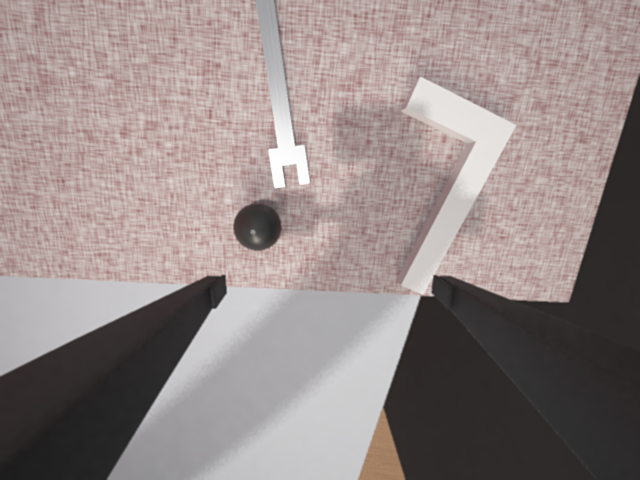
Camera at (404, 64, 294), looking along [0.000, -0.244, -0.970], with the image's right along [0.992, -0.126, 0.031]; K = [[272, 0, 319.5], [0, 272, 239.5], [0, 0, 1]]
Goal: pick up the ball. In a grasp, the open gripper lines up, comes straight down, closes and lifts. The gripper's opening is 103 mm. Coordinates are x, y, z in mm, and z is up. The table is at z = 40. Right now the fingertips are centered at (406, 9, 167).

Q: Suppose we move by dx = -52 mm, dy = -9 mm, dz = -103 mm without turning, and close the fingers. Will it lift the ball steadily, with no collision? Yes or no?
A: No
